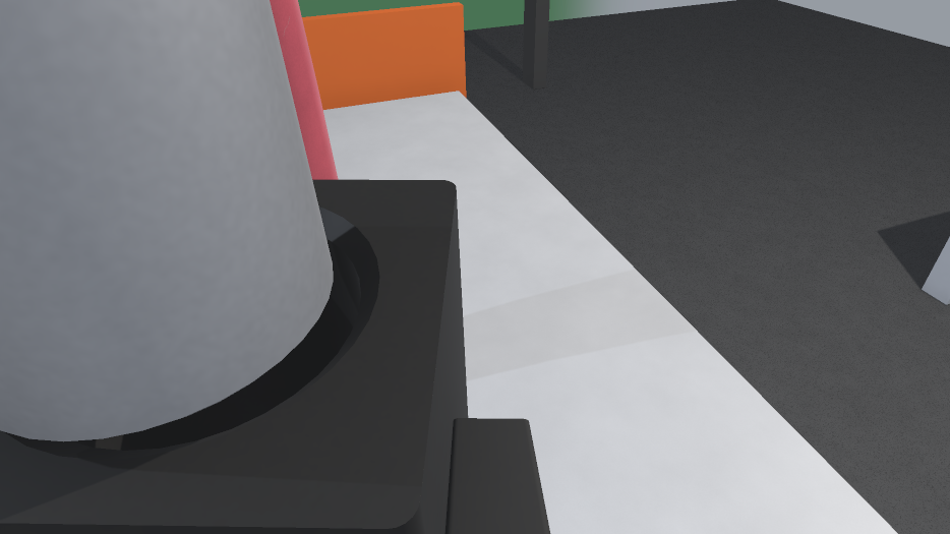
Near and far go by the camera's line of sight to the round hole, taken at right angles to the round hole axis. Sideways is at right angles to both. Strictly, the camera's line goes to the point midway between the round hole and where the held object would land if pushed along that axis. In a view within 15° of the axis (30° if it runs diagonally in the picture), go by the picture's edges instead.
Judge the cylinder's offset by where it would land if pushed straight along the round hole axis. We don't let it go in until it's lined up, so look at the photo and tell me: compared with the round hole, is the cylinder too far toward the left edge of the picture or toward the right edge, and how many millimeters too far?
Toward the left edge, 2 mm
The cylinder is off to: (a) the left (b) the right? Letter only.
a
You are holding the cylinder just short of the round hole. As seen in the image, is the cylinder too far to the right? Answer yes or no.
No
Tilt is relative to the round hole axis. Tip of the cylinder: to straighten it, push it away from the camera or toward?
Away
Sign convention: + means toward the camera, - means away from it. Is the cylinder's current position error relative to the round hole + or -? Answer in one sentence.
The error is +.
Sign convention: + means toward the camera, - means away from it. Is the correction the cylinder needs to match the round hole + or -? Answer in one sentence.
The correction is -.
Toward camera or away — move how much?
2 mm away from the camera.
